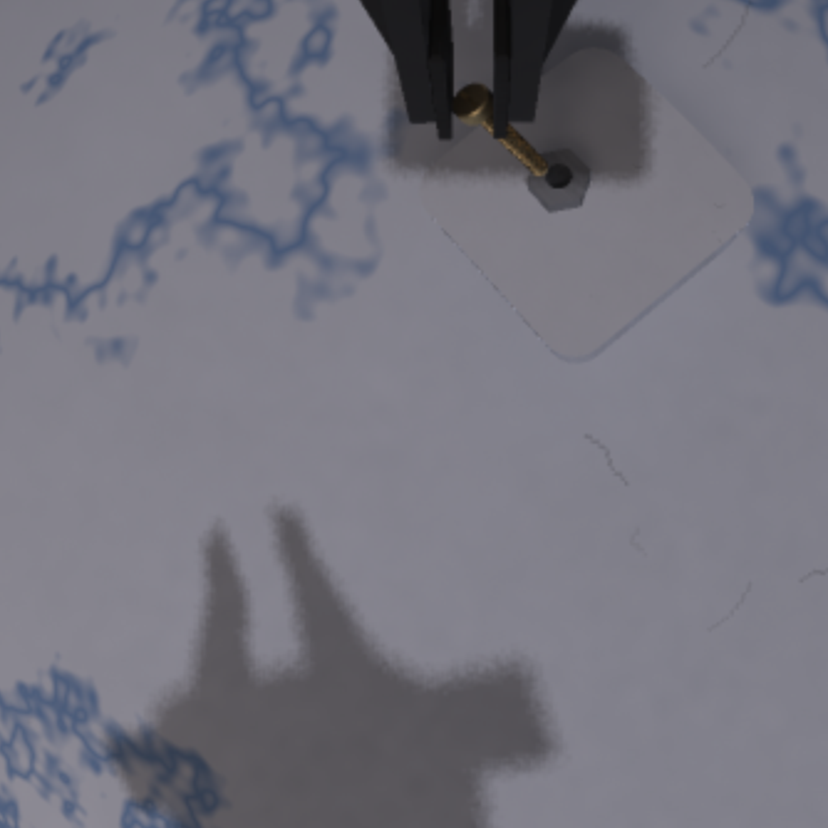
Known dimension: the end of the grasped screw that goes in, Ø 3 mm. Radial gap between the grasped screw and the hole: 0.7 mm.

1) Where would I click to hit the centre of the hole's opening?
(558, 176)
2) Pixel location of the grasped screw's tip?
(540, 168)
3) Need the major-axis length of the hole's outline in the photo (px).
27
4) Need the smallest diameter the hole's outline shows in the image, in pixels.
25
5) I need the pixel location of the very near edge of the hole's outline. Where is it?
(560, 188)
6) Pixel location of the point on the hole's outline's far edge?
(556, 164)
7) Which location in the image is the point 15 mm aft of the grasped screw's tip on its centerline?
(494, 123)
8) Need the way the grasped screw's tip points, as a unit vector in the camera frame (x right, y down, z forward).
[0.48, 0.02, 0.87]
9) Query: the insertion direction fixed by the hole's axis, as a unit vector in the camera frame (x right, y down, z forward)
[0.15, -0.12, 0.98]
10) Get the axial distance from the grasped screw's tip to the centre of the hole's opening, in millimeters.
4
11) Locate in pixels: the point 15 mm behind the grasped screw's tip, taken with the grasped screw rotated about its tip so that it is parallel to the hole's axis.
(531, 131)
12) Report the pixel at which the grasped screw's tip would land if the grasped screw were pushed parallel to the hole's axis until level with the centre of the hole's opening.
(542, 176)
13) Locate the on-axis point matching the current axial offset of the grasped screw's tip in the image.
(557, 168)
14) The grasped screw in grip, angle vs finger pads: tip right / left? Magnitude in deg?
29 degrees right
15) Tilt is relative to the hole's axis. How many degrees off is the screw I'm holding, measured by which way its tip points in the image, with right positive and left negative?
19°
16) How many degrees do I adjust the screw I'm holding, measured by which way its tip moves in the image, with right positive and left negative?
-19°
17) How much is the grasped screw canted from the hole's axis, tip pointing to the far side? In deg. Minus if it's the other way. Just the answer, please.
-11
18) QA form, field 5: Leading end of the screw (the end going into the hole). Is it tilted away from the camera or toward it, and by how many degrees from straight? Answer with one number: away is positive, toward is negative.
-11°
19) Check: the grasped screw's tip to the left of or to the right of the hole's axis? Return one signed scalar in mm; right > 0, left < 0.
-3
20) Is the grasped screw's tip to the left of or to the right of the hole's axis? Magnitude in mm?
3 mm left
